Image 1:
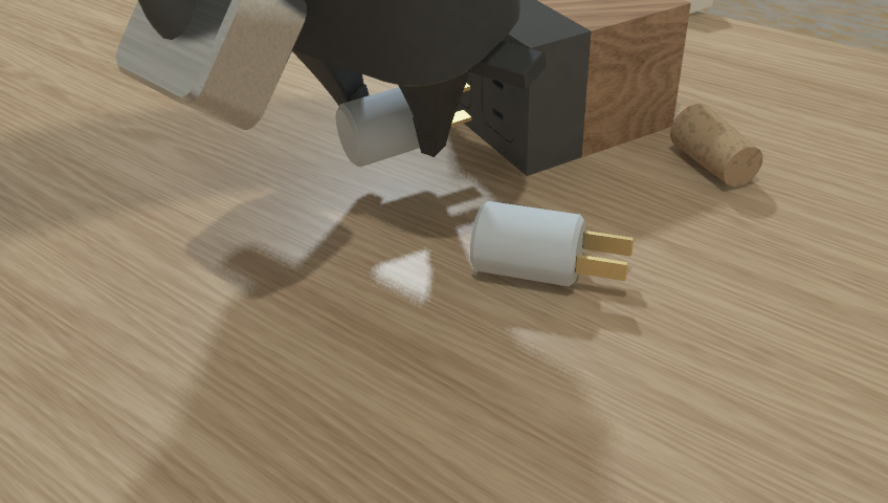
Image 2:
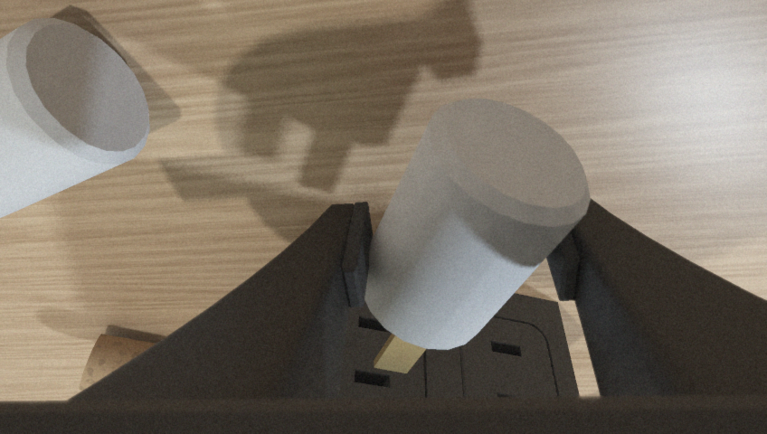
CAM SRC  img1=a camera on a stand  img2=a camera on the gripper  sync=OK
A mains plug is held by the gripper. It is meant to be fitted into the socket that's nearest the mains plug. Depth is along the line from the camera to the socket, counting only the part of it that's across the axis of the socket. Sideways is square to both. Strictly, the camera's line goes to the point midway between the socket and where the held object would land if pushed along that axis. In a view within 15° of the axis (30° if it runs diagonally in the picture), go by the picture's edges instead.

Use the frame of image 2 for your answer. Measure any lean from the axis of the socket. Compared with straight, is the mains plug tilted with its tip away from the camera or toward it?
It's tilted with its tip toward the camera.
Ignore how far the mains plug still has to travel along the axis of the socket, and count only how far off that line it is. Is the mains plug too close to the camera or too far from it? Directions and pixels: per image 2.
Too close
